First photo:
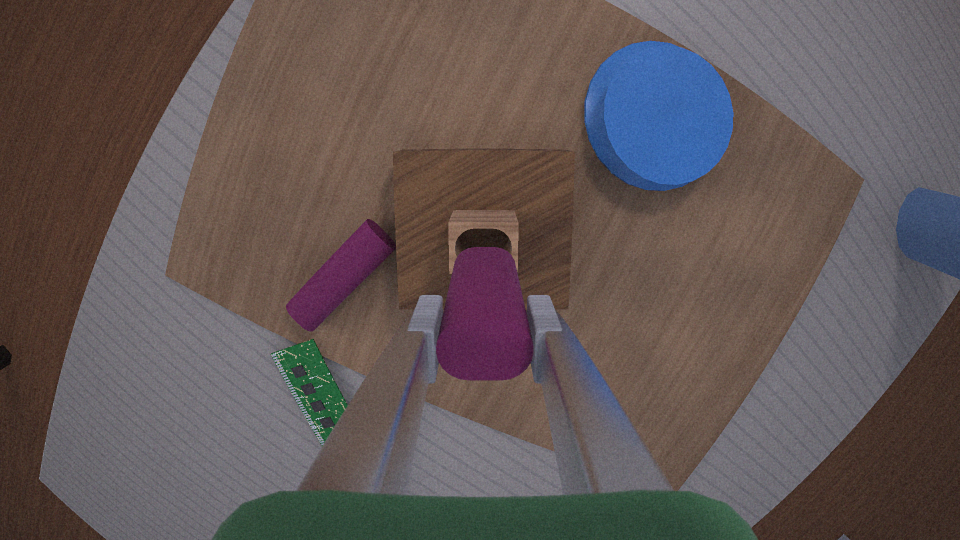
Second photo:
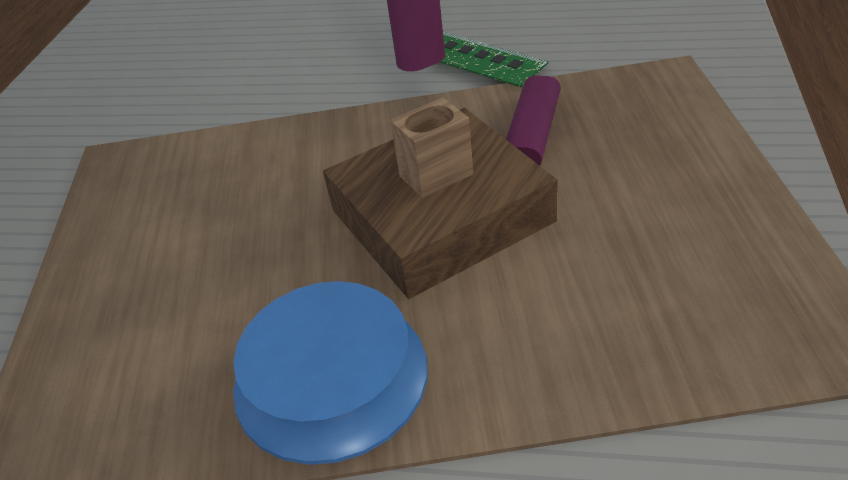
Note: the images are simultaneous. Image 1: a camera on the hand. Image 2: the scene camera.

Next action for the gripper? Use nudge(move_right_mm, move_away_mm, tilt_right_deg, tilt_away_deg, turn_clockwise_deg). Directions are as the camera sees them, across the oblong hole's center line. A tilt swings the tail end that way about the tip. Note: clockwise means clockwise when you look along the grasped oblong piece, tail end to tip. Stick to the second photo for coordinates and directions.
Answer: nudge(0.5, 0.6, 0, 0, 0)
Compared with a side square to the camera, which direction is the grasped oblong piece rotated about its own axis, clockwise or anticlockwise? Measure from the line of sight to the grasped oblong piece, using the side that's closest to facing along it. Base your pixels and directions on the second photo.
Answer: Anticlockwise
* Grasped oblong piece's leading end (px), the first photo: (484, 267)
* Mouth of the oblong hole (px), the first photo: (483, 248)
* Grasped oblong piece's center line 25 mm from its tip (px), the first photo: (484, 287)
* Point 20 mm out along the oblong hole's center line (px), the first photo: (483, 259)
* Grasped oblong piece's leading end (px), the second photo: (420, 59)
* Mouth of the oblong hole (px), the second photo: (429, 118)
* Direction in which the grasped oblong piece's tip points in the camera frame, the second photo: [0.10, 0.72, 0.69]
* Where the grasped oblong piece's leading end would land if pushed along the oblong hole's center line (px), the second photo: (428, 119)
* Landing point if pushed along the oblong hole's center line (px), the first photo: (484, 247)
